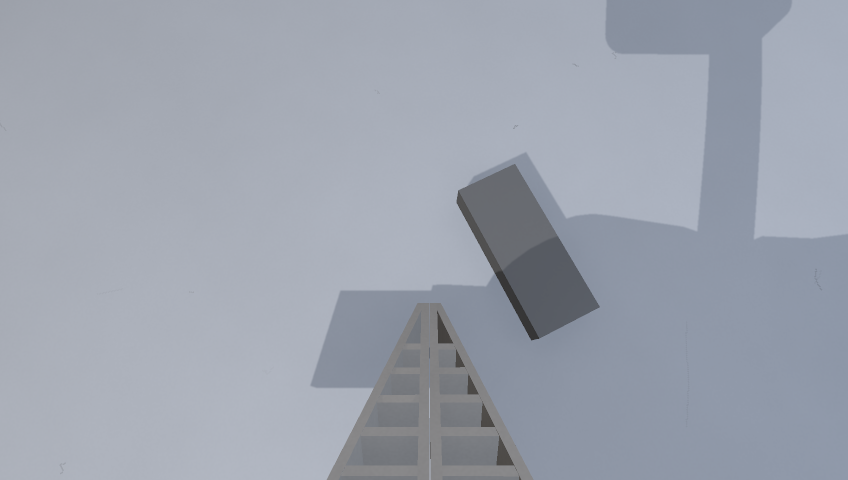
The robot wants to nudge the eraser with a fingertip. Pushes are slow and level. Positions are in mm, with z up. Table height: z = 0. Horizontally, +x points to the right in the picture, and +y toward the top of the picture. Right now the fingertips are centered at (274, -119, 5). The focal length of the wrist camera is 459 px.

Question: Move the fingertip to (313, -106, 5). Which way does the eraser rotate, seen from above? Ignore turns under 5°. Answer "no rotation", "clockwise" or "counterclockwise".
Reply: counterclockwise

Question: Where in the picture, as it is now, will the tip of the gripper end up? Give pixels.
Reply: (554, 275)

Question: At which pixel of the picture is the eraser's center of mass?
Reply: (523, 250)
